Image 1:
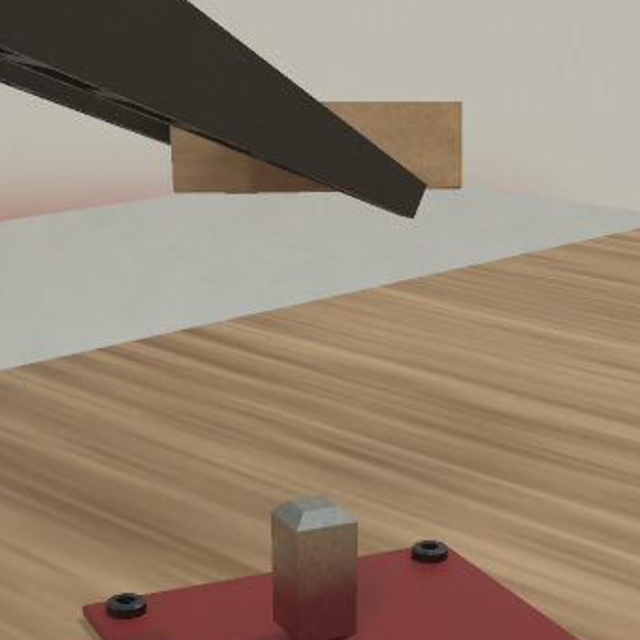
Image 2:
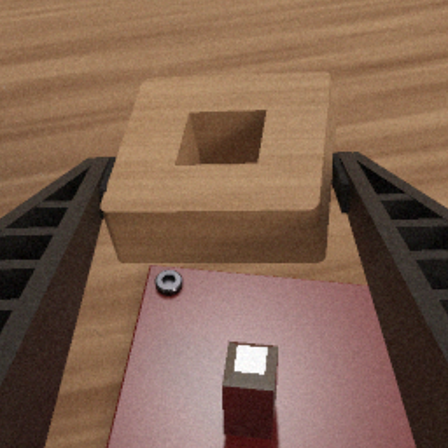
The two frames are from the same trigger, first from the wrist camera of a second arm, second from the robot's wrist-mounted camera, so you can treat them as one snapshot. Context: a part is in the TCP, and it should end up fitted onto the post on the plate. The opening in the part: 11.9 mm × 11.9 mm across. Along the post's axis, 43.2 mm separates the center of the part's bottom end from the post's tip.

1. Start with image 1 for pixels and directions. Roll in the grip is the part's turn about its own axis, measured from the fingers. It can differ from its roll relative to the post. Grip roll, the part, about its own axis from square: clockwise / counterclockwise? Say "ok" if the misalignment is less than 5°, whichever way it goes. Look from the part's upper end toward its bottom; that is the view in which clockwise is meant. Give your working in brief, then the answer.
Across its bottom, its midline runs from (207, 193) to (413, 188)
Square in the fingers, that would run from (214, 193) to (404, 188)
So it's rolled about 9° clockwise
Answer: clockwise
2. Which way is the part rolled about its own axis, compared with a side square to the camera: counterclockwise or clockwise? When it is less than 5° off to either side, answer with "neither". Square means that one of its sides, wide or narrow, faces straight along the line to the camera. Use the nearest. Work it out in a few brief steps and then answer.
Across its bottom, its midline runs from (207, 193) to (413, 188)
Square to the camera, that would run from (200, 193) to (425, 188)
So it's rolled about 23° counterclockwise
Answer: counterclockwise
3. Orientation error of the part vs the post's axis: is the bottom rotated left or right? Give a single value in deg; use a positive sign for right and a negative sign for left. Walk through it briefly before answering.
Bottom at (313, 190)
10 mm back along its center line: (311, 112)
If it were straight, that would be at (312, 113)
The difference has a component of 1.2 px left
At about 7.57 px/mm, that's 1.2 / 7.57 = 0.2 mm
Its upper end leans asin(0.2 / 10) = 1° that way, so its bottom points right
Answer: 1
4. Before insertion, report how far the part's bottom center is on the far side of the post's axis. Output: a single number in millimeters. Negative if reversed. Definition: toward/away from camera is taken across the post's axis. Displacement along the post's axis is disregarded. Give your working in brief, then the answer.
Image 1: bottom at (313, 190), post at (313, 503)
Image 2: bottom at (232, 189), post at (250, 359)
Let g be the gap along the axis, d the offset away from image 1's camera, and s the offset to the right in image 1
s ≈ 0.3 mm
In image 1 it looks 41.8 mm out along the axis: 0.94 g + 0.35 d = 41.8
In image 2 it looks -3.0 mm across the axis (right is positive): -0.87 d + 0.49 s = -3.0
Solving: g = 43.1 mm, d = 3.6 mm
Answer: 3.6
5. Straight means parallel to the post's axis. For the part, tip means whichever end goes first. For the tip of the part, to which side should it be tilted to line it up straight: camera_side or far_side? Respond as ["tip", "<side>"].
["tip", "far_side"]
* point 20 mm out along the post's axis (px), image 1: (312, 366)
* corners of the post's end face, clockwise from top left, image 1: (288, 499), (323, 494), (338, 506), (303, 511)
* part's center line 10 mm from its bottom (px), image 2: (222, 140)
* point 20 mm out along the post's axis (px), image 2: (251, 293)
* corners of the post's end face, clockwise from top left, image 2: (237, 345), (267, 348), (264, 374), (234, 370)
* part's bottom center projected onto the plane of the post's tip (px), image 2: (234, 349)
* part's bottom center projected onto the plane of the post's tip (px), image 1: (315, 494)
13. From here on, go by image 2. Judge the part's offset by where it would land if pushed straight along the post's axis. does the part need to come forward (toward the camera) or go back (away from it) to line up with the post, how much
forward, 2.1 mm
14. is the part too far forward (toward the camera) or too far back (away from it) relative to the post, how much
too far back, 2.1 mm
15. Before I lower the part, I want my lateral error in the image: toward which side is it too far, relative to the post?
The left.
